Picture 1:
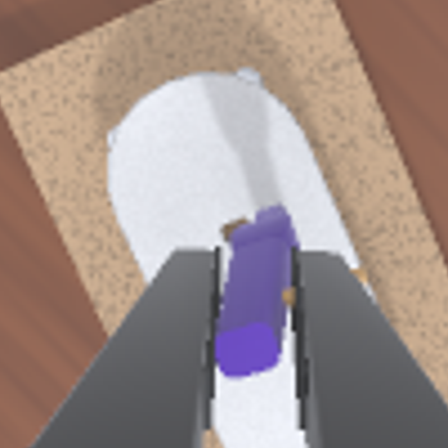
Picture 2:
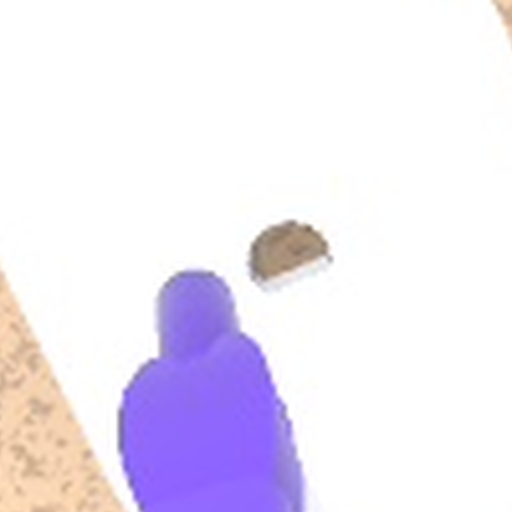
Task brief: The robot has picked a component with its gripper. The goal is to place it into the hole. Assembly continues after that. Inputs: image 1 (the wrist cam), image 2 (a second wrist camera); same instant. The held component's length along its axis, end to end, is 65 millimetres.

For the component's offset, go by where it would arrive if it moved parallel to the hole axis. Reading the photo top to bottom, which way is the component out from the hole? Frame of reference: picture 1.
Toward the top

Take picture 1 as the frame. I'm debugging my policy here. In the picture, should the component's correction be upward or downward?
Downward

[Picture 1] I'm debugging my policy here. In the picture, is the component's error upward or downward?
Upward

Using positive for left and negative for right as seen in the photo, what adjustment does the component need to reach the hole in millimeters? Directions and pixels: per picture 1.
+5.2 mm
